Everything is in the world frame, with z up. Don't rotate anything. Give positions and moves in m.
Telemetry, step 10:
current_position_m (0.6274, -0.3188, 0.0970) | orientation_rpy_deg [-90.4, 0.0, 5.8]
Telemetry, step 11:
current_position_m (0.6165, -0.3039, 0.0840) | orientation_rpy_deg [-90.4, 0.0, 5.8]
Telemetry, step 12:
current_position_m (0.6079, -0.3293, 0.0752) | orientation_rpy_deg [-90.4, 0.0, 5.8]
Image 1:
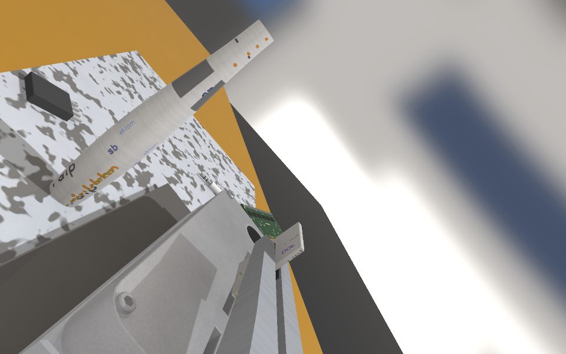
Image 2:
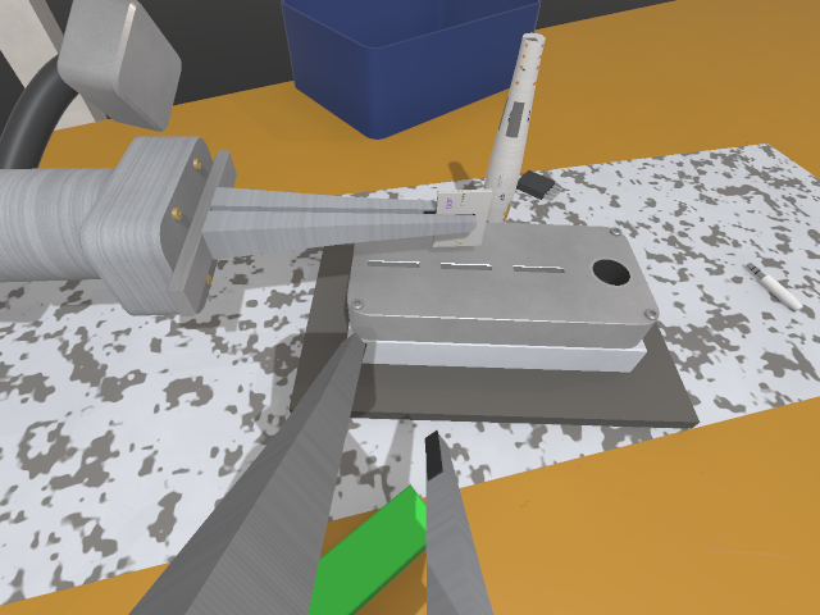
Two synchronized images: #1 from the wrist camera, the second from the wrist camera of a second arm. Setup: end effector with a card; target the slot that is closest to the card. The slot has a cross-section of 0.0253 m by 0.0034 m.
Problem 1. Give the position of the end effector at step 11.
(0.6165, -0.3039, 0.0840)
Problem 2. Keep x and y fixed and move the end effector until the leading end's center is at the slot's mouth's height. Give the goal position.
(0.6079, -0.3293, 0.0665)
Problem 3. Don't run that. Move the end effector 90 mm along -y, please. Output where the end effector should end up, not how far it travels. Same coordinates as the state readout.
(0.6079, -0.4193, 0.0752)
